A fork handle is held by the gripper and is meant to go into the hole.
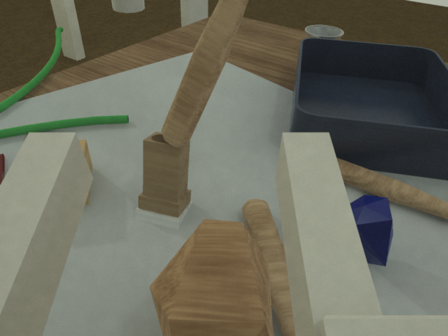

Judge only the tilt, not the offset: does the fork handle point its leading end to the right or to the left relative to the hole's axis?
Left

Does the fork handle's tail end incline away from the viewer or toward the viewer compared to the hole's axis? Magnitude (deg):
Toward, 8°

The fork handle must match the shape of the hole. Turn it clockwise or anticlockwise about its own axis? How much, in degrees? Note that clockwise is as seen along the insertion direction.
Anticlockwise, 2°

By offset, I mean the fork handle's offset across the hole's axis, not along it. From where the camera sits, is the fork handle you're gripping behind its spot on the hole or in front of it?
In front

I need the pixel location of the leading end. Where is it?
(172, 142)

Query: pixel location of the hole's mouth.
(167, 139)

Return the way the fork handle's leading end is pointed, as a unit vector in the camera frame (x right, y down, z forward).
[-0.42, 0.78, 0.46]

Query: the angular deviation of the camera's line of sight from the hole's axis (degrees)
69°

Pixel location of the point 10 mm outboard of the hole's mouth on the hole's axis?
(167, 122)

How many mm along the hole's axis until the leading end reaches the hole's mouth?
1.9 mm

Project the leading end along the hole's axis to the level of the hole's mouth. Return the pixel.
(172, 145)

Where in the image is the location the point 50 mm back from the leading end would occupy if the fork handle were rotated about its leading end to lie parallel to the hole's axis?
(175, 50)

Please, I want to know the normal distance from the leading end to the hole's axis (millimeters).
10.2 mm
